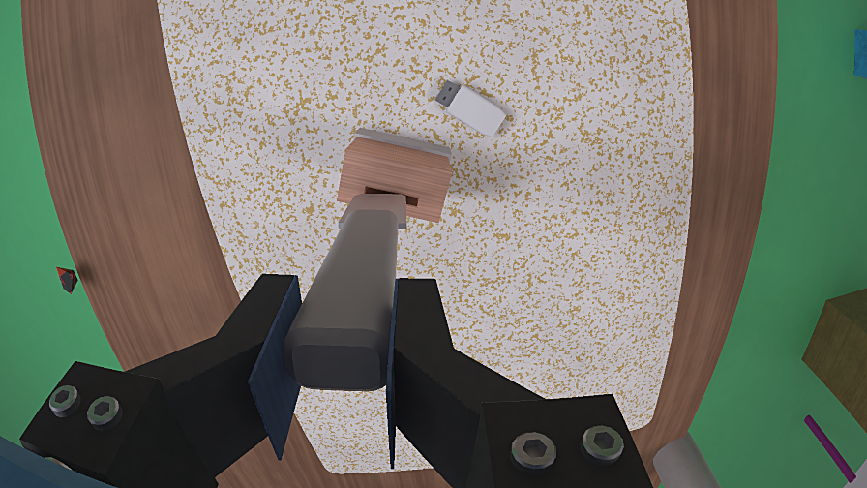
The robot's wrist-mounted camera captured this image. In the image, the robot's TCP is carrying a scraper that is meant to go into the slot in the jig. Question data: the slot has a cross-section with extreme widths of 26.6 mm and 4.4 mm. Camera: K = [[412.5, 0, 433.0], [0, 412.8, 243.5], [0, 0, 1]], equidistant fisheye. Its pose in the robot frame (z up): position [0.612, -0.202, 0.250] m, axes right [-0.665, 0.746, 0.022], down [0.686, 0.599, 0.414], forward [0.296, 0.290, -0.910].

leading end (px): (380, 194)

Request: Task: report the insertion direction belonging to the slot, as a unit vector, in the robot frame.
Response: [0.00, 0.00, -1.00]
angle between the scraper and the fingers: 10 degrees
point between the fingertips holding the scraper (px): (349, 318)

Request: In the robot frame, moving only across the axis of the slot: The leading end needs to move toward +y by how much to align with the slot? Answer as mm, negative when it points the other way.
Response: 5
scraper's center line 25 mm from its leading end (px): (377, 206)

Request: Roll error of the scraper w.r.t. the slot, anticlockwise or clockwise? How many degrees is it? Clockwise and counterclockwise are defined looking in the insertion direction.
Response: anticlockwise, 12 degrees

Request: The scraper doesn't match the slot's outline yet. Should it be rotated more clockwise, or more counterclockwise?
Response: It should be rotated more clockwise.
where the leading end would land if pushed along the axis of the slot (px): (381, 194)

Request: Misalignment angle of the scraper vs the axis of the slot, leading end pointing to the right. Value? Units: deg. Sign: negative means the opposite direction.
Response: -1
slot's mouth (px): (391, 196)

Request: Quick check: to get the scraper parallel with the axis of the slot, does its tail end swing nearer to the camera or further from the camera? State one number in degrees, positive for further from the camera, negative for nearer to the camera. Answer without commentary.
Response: 7
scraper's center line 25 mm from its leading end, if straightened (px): (375, 212)
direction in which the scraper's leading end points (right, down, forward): [-0.07, -0.31, 0.95]
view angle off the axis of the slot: 18 degrees
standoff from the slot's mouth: 1 mm
